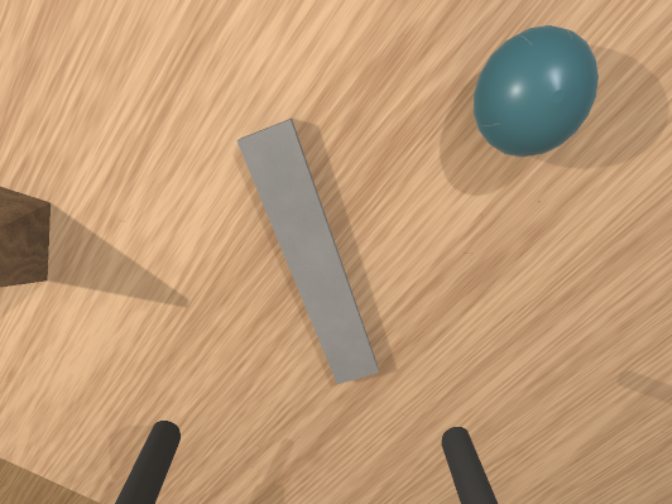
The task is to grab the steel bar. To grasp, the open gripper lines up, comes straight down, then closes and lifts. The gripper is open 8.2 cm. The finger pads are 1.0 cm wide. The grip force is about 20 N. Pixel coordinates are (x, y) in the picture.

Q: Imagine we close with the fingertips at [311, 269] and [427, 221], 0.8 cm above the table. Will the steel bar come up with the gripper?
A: No.
